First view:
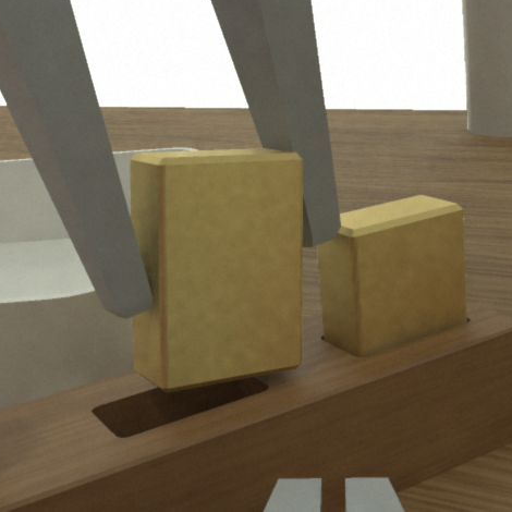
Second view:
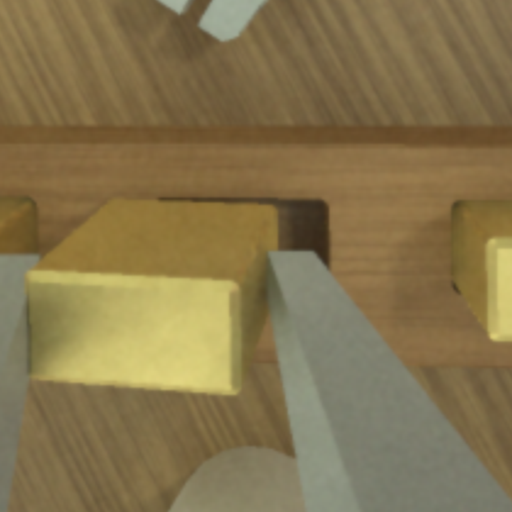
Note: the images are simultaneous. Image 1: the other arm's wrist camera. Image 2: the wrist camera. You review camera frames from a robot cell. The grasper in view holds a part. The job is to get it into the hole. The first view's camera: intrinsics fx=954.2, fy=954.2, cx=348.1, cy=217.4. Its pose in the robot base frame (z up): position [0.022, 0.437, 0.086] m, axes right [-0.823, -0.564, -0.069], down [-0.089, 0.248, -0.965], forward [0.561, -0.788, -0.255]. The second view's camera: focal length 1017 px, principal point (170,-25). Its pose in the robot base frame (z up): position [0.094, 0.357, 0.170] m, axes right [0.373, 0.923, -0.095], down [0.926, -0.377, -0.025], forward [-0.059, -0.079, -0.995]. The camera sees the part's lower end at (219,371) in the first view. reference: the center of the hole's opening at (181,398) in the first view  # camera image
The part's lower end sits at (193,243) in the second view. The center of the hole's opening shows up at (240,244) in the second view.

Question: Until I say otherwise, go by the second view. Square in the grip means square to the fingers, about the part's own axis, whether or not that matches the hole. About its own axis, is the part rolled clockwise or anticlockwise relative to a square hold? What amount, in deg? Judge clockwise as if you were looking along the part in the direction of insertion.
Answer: Anticlockwise, 1°

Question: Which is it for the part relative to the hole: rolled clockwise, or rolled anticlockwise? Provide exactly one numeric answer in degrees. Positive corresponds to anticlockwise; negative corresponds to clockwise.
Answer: 0

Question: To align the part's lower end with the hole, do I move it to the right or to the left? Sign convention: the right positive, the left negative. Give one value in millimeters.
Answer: +6.6

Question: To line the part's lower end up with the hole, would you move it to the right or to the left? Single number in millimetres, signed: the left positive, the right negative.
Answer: -6.6

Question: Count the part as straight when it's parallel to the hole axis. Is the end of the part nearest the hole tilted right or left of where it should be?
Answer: right

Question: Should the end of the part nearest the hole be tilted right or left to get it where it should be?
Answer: left

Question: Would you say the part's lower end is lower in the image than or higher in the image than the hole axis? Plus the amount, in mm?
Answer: Higher, 0.7 mm
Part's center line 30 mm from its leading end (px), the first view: (217,186)
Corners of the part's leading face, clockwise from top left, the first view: (140,374), (264,353), (296,369), (166,392)
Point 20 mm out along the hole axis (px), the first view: (166,278)
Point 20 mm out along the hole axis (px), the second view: (236,282)
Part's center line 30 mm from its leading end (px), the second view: (139,317)
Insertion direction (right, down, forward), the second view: [0.10, 0.03, 1.00]
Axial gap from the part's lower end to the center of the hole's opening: 2.8 mm
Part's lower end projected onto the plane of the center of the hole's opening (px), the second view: (194,238)
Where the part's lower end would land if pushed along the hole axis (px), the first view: (221,388)

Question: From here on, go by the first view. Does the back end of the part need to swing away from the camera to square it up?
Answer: No

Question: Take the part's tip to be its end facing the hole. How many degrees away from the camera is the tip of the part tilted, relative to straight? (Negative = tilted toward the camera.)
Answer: -6°

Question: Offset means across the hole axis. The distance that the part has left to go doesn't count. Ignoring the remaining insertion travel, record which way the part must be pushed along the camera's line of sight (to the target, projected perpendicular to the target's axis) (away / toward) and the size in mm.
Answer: Toward, 1.8 mm
